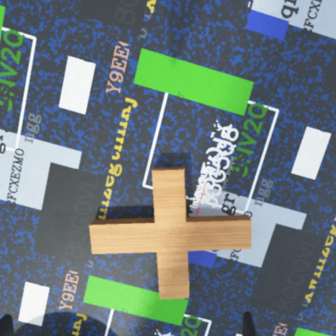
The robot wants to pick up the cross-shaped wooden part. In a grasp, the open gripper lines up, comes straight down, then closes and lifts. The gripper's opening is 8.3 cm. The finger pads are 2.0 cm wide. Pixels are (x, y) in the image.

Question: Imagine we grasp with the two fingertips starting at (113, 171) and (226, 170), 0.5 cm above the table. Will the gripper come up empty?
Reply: No
